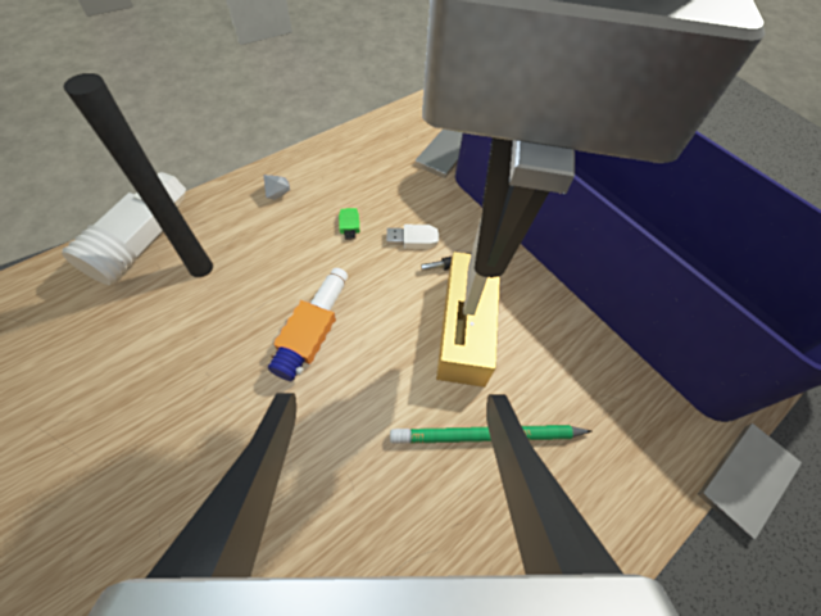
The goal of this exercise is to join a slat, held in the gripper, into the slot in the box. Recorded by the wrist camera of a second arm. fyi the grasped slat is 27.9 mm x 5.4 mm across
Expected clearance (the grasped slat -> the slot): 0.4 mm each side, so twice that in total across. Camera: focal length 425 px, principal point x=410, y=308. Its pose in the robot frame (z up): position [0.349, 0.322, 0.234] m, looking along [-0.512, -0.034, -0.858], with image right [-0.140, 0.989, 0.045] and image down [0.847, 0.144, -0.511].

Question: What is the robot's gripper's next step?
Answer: It's lined up and straight, so push it straight in.
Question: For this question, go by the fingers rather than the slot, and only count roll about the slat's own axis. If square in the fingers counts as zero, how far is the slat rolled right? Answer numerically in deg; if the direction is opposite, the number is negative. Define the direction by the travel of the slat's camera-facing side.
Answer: 2
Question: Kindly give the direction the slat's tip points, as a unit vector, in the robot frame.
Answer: [0.00, 0.00, -1.00]
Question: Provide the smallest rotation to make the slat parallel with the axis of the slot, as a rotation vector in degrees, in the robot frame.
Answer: [0, 0, 0]
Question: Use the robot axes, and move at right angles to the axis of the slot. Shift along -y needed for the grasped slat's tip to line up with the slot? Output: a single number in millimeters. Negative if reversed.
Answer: -0.1
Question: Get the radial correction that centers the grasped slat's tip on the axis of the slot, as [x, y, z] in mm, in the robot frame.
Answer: [-0.1, 0.1, 0.0]
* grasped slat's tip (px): x=470, y=291
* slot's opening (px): x=461, y=322
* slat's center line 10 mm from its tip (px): x=474, y=279
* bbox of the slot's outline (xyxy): [453, 300, 468, 346]
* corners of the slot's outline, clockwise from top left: x=458, y=300, x=468, y=301, x=465, y=346, x=453, y=344
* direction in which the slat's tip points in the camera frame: [-0.04, 0.51, 0.86]
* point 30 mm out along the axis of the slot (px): x=470, y=293
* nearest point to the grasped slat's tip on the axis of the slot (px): x=471, y=291
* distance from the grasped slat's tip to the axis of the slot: 0.2 mm
